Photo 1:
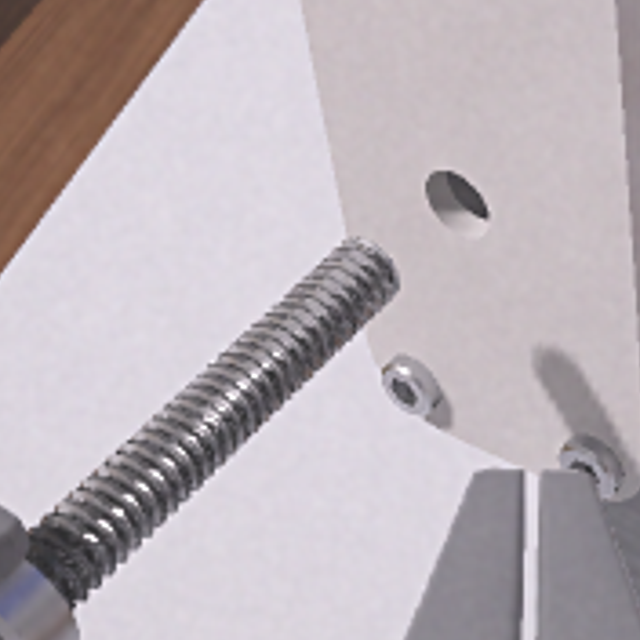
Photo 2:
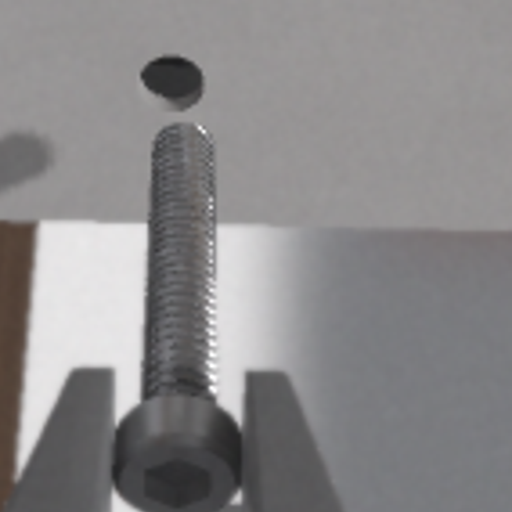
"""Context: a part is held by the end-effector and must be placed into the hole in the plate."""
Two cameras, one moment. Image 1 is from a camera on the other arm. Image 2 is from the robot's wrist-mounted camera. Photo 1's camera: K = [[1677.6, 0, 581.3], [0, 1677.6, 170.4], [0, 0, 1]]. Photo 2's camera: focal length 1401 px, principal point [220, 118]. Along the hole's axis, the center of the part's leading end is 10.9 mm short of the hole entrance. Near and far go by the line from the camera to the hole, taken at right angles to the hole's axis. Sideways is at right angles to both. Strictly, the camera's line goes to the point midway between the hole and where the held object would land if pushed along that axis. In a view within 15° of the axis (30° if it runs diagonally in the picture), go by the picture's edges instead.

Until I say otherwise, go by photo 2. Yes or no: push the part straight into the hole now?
No. Swing the part's back end 3° toward the camera, pivoting on its tip. Move the part 1.4 mm left. Then slide it straight in.
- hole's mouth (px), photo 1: [457, 204]
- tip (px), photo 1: [372, 266]
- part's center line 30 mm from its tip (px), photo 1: [97, 527]
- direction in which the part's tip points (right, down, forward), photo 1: [0.52, -0.53, 0.67]
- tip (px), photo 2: [183, 145]
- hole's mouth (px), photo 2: [171, 84]
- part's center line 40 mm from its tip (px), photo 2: [177, 478]
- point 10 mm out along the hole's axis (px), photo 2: [169, 137]
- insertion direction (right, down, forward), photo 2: [-0.01, -0.53, 0.85]
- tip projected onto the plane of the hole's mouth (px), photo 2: [185, 86]
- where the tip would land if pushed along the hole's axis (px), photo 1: [457, 192]

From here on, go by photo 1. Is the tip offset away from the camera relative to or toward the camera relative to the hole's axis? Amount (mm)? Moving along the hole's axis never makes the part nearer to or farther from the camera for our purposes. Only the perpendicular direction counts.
toward, 1.2 mm
